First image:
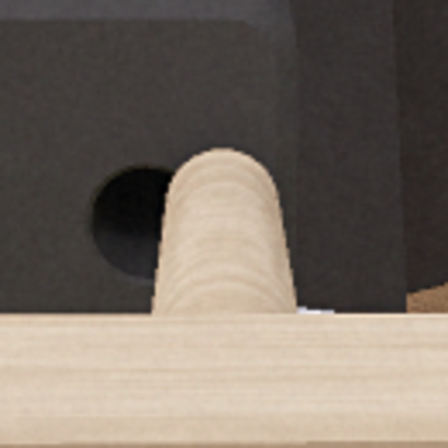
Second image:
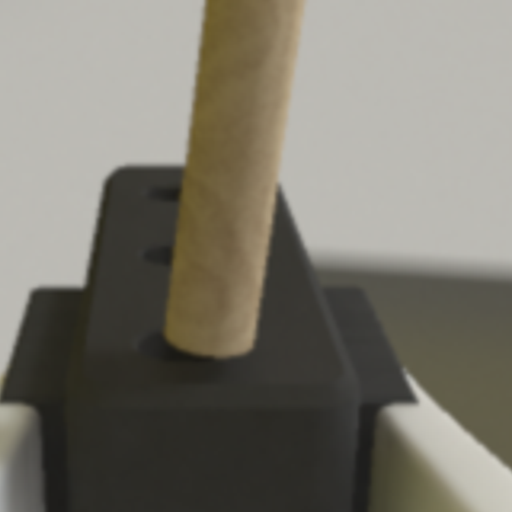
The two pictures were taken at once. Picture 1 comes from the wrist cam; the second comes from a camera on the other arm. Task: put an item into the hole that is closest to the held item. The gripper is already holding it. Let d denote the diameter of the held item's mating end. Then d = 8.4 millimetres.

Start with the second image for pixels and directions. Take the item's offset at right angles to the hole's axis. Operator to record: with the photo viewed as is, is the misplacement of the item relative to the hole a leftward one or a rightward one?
Rightward

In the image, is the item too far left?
No

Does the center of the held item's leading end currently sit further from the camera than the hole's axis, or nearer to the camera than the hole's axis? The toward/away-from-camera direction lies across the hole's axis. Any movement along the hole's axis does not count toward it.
nearer

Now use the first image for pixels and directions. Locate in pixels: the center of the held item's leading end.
(222, 207)

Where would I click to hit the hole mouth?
(147, 226)

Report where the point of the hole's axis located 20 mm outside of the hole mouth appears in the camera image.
(134, 328)

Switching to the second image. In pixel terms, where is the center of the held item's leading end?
(208, 337)

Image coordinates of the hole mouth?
(181, 342)

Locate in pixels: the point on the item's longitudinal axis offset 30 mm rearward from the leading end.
(253, 13)

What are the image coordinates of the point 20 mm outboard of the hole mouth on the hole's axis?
(182, 146)

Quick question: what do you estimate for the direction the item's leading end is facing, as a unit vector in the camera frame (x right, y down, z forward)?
[-0.11, 0.92, 0.37]

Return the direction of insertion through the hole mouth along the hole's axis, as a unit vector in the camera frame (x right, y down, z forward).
[0.00, 0.93, 0.37]

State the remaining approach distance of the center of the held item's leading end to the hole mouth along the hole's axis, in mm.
3.0 mm

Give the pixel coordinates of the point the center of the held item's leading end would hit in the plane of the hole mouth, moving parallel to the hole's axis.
(208, 366)

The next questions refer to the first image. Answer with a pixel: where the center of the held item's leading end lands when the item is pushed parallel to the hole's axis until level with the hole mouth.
(222, 194)
